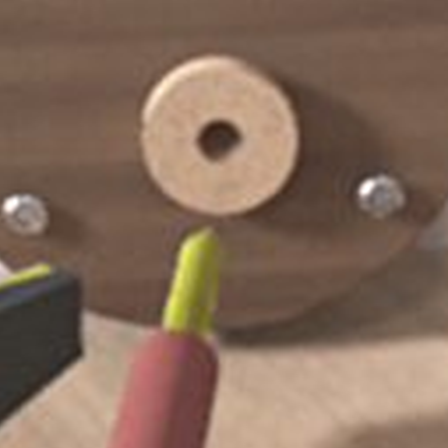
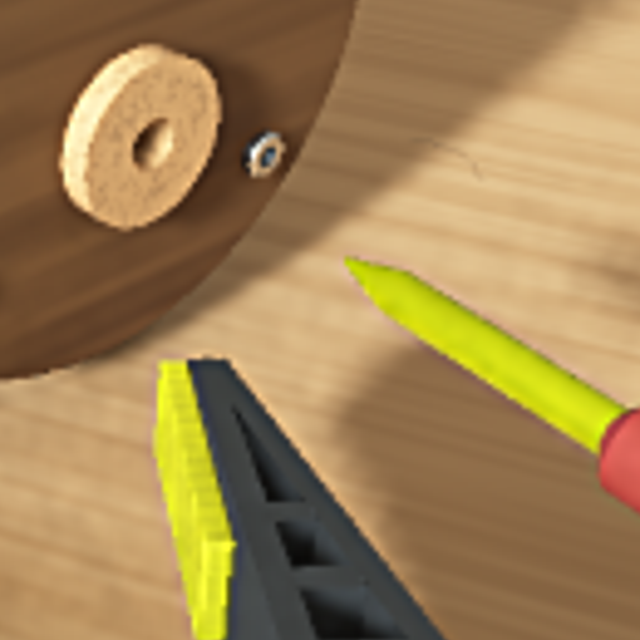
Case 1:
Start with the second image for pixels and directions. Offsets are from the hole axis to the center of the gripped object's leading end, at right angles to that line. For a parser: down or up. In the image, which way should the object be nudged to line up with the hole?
up

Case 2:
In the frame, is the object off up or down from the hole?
down

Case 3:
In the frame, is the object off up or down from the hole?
down

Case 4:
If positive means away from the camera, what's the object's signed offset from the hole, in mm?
-1 mm

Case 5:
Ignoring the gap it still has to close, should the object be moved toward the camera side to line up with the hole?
No

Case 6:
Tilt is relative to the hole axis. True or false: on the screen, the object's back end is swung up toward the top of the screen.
False

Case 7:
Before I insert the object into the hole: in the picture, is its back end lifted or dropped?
Dropped

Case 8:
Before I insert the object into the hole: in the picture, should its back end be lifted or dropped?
Lifted

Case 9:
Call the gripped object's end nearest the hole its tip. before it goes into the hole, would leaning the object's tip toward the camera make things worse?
no

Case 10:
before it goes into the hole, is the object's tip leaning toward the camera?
no
